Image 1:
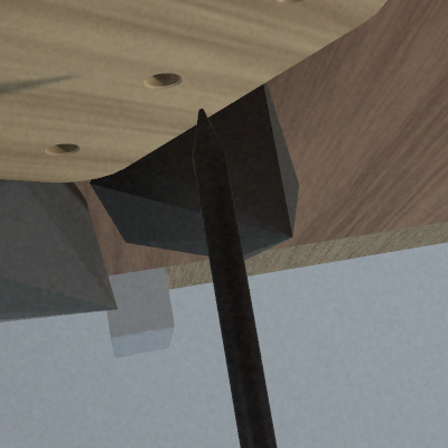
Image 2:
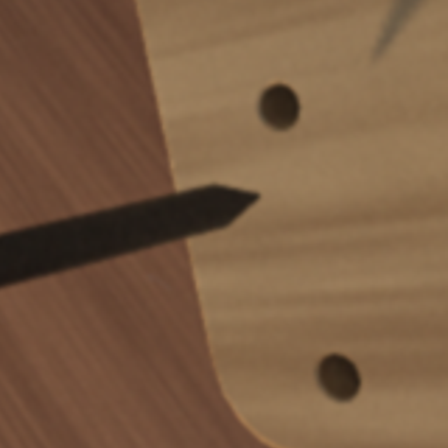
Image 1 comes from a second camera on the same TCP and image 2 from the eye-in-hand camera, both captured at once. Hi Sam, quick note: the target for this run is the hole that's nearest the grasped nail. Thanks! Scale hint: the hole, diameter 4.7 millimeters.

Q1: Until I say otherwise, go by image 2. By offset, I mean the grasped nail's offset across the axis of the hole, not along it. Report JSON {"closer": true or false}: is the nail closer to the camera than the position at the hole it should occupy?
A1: {"closer": true}

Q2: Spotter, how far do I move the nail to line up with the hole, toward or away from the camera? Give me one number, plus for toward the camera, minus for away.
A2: -0.7 mm

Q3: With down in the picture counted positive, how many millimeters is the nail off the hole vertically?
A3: 8.2 mm
